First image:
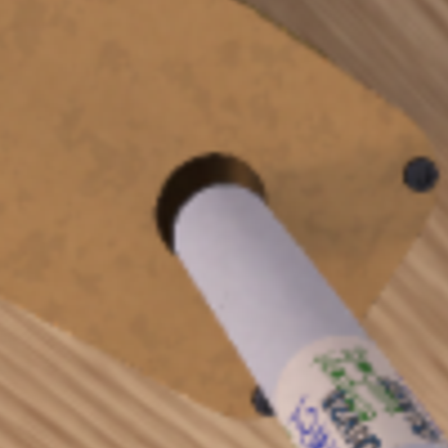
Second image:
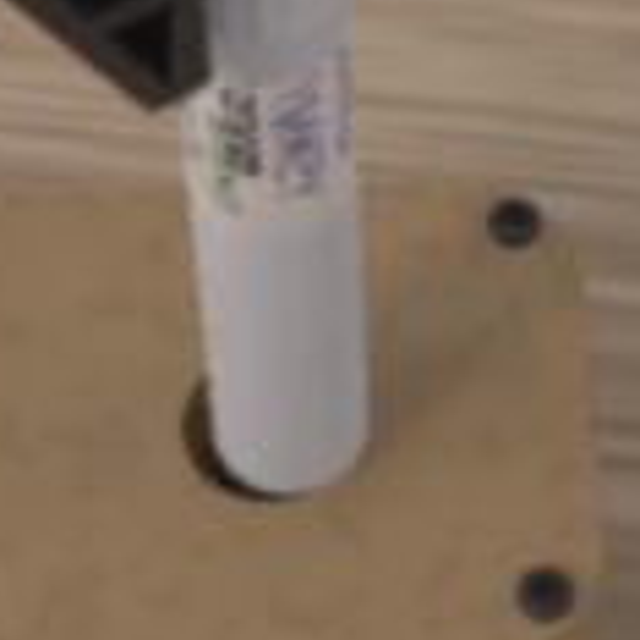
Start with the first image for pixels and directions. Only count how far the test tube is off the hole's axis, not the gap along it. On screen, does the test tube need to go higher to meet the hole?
Yes

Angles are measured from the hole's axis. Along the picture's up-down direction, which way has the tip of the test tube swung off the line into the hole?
Upward

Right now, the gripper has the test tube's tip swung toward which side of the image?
Right

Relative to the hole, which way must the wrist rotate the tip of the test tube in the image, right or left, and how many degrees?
Left, 2.5 degrees

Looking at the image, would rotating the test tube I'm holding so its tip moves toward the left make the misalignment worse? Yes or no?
No

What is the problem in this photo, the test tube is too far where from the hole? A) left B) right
B
